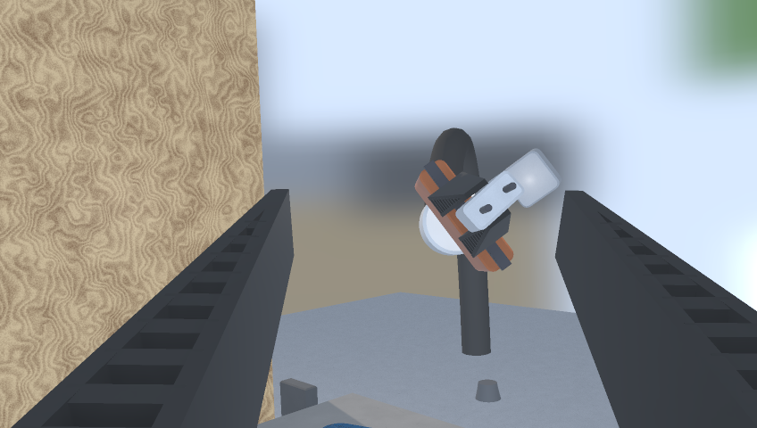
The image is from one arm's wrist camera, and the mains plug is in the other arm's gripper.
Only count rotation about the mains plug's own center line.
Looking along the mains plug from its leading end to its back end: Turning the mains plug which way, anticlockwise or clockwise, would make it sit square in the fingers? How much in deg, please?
clockwise, 5°
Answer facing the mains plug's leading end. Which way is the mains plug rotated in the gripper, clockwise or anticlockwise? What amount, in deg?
anticlockwise, 5°
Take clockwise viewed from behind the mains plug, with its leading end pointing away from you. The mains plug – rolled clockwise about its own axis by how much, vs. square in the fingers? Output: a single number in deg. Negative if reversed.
5
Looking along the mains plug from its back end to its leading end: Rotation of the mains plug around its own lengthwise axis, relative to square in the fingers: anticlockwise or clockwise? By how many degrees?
clockwise, 5°
